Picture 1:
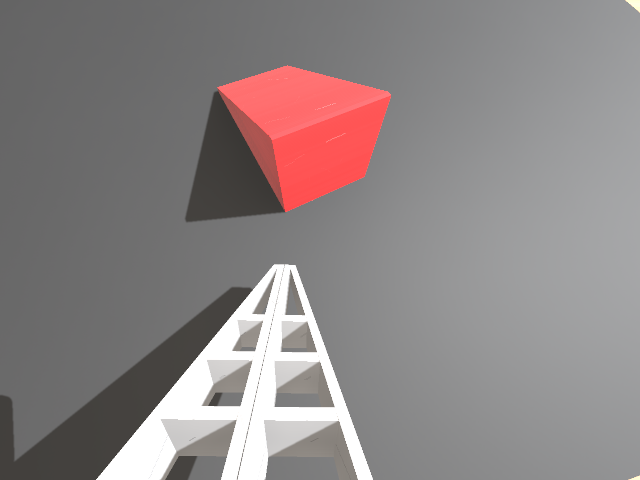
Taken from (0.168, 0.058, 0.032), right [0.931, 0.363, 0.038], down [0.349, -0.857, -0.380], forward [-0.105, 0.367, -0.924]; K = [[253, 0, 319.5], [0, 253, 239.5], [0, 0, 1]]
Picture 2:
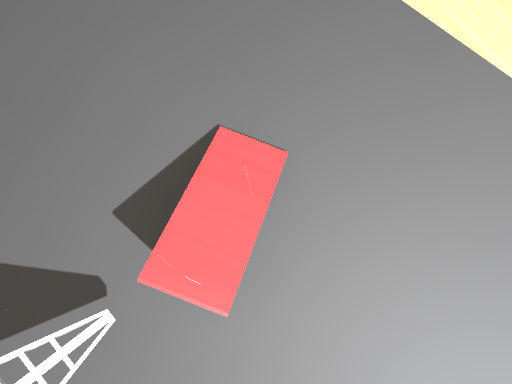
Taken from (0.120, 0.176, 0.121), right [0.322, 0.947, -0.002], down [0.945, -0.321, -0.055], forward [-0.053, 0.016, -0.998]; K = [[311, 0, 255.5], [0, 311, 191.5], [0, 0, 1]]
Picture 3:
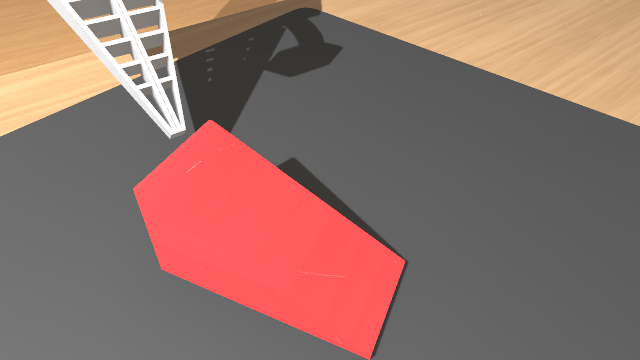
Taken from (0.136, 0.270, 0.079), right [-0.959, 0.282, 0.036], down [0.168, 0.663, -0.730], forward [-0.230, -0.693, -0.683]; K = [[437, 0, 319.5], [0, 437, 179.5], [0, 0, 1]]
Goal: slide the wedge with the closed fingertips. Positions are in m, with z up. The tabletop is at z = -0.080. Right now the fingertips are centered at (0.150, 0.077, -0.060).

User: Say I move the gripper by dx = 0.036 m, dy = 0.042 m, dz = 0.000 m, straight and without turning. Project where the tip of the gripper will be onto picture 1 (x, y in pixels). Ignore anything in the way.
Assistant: (403, 213)

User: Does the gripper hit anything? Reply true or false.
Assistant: false
